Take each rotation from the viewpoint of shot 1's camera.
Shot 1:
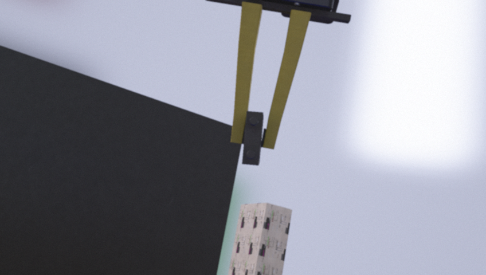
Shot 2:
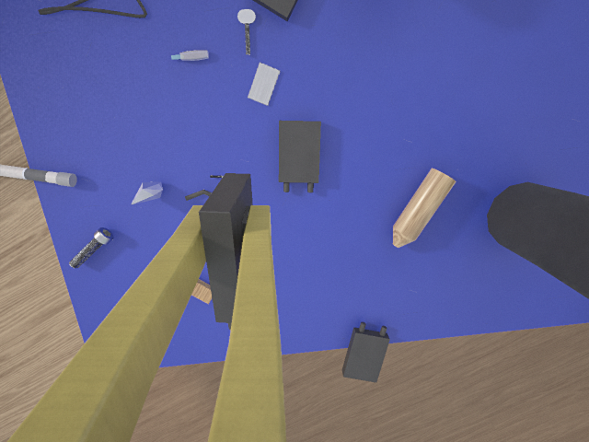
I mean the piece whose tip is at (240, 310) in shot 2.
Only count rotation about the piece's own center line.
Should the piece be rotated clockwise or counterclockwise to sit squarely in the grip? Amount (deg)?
clockwise, 5°

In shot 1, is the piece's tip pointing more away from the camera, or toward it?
toward

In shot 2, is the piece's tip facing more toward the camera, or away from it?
away

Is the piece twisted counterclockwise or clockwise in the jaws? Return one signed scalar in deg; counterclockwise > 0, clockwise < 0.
5
